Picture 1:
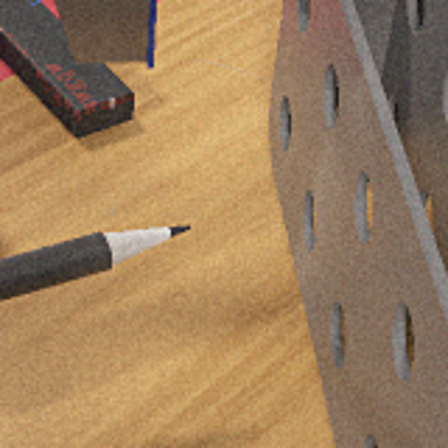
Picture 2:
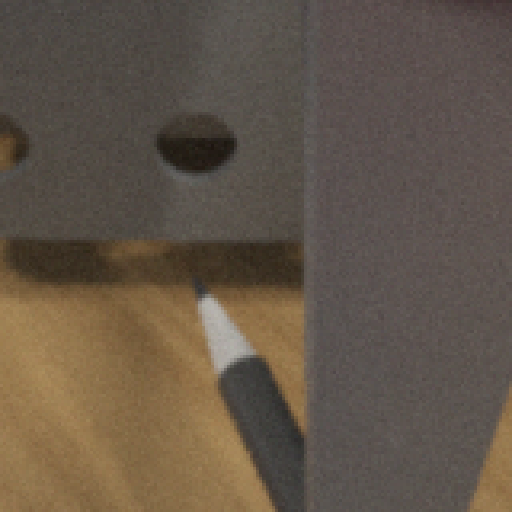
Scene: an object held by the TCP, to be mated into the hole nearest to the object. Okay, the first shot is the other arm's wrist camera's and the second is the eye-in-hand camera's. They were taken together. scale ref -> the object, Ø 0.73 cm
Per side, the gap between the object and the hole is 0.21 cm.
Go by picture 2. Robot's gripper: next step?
Tilt the object's rear end 21.2° left, pivoting on its leading end. Then guide it straight in.
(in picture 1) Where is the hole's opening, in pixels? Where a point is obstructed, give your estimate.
[309, 220]
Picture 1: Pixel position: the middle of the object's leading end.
[189, 226]
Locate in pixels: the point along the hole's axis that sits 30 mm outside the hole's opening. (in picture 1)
[148, 221]
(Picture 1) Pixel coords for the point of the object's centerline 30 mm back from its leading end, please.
[39, 269]
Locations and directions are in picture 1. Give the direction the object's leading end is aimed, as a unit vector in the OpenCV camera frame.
[0.90, -0.22, 0.37]
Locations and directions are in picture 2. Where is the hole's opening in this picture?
[196, 149]
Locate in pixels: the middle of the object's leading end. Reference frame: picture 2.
[194, 279]
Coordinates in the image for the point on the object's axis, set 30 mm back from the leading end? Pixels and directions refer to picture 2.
[279, 452]
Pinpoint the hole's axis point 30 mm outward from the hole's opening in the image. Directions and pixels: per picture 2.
[193, 317]
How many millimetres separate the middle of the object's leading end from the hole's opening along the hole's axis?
22.3 mm
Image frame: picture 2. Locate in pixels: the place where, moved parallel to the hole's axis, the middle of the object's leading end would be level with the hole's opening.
[196, 157]
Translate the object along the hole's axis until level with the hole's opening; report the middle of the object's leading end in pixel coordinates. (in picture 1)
[308, 226]
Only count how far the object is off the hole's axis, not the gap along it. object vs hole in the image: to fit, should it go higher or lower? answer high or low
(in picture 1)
high
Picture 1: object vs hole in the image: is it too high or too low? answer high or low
low
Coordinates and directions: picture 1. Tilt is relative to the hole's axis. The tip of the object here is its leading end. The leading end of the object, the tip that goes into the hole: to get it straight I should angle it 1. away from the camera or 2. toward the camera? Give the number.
2
